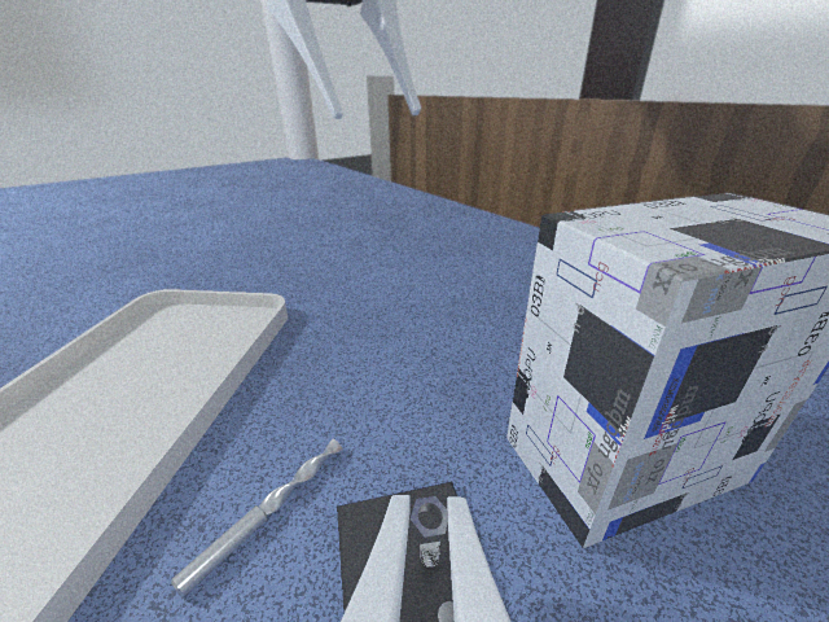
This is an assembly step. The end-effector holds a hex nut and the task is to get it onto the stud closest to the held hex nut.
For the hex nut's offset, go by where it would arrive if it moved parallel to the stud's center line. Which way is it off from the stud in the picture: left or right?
Left
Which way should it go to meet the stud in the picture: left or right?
Right
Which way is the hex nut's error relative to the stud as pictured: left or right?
Left
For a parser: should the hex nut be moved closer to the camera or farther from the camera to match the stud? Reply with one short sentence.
It should be moved farther from the camera.
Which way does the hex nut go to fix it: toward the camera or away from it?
Away from the camera, 2.5 mm.
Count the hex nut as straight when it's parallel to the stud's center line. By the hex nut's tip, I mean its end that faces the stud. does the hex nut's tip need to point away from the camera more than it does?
no
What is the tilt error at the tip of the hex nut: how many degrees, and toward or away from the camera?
8° away from the camera
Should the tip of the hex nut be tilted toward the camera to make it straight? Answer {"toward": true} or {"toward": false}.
{"toward": true}
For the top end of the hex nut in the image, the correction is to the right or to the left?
left
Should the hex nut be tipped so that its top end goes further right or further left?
left
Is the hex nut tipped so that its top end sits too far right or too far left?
right
